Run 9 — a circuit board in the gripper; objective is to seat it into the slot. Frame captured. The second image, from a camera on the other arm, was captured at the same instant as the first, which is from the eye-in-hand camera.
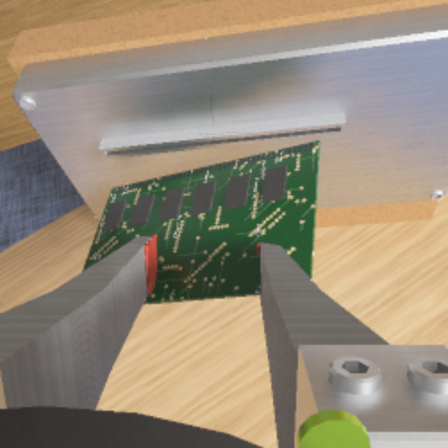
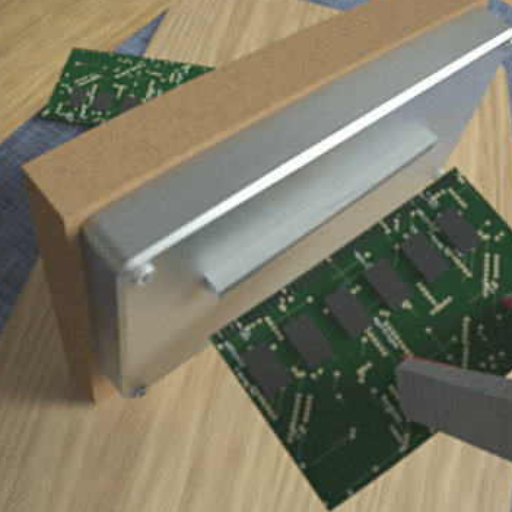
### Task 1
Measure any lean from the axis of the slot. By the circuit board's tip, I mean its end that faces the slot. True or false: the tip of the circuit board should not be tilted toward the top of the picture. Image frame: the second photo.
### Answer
True
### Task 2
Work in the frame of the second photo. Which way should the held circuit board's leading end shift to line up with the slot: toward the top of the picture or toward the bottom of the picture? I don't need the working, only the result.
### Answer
Up
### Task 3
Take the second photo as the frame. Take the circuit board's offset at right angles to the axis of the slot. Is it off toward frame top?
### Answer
No
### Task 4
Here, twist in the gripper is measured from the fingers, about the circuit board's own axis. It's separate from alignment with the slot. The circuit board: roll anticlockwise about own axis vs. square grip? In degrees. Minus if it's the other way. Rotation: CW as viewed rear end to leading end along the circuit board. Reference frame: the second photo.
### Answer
26
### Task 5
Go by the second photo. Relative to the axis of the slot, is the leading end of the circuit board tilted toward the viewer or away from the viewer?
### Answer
Away
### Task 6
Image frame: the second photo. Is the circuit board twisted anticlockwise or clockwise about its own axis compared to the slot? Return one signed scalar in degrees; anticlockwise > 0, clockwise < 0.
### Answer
16
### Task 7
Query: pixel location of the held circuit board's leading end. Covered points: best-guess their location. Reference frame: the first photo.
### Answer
(204, 167)
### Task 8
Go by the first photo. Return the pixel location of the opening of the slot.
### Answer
(218, 142)
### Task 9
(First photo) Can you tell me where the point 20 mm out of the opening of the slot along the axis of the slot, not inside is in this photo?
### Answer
(215, 180)
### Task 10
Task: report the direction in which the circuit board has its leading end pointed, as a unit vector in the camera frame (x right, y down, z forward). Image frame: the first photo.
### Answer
[0.14, -0.85, 0.50]
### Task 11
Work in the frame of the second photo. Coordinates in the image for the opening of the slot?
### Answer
(343, 209)
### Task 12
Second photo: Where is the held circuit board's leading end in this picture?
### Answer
(341, 247)
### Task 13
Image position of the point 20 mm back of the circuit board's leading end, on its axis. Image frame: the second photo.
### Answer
(383, 300)
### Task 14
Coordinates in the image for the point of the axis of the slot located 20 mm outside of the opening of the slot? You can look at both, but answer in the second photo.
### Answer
(392, 256)
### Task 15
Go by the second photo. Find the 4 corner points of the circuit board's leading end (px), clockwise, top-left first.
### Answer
(215, 332), (449, 169), (448, 172), (215, 333)
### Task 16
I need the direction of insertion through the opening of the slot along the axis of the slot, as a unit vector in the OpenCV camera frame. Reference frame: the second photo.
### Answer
[-0.61, -0.68, 0.40]
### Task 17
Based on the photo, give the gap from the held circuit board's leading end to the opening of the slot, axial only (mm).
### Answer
7
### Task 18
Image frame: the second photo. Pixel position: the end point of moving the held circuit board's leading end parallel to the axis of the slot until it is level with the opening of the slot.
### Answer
(324, 231)
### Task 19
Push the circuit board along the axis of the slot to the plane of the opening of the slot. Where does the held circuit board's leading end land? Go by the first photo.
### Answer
(206, 154)
